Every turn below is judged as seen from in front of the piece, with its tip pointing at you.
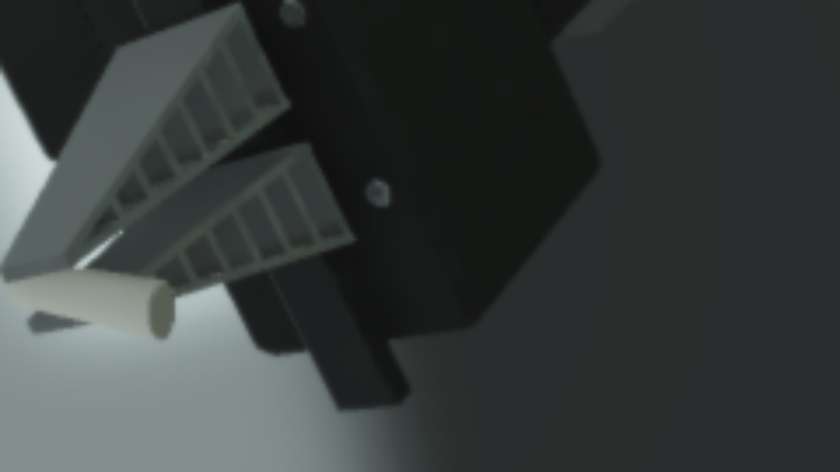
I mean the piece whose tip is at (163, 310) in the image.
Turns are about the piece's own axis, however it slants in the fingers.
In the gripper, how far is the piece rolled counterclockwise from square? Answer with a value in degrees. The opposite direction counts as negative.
-31.9
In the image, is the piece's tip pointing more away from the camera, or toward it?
toward
